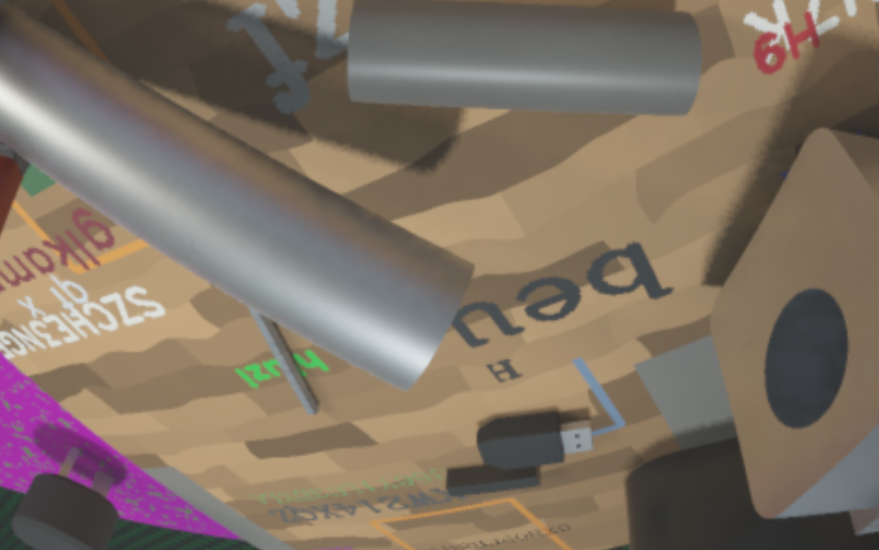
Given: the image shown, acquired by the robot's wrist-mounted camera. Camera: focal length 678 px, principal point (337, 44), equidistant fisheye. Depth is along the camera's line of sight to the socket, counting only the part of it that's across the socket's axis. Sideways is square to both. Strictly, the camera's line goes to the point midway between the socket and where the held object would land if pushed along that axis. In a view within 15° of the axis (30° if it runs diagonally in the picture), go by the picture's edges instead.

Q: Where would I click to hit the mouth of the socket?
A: (803, 358)

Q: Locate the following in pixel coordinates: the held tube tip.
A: (439, 327)

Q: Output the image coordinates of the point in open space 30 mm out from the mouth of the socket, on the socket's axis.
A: (669, 351)

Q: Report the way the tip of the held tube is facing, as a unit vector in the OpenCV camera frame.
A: [0.87, 0.44, -0.22]

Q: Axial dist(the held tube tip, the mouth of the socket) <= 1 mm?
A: No

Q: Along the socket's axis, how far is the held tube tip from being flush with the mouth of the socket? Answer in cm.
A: 7.08 cm

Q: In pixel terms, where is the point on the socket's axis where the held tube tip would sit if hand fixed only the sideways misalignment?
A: (440, 322)

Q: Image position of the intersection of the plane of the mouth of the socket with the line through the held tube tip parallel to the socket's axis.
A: (802, 363)

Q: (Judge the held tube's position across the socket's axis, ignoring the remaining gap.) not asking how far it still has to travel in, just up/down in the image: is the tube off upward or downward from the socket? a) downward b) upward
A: a

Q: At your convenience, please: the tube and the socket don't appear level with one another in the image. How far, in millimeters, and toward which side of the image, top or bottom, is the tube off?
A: Toward the bottom, 1.0 mm

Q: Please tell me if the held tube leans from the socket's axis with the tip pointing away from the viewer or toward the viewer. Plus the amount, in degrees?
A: 1° toward

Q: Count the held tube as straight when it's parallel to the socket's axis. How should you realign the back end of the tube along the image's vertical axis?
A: Tilt it down

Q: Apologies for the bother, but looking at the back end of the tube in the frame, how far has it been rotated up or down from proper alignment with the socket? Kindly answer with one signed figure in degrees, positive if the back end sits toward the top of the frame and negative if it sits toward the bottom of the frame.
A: +17°
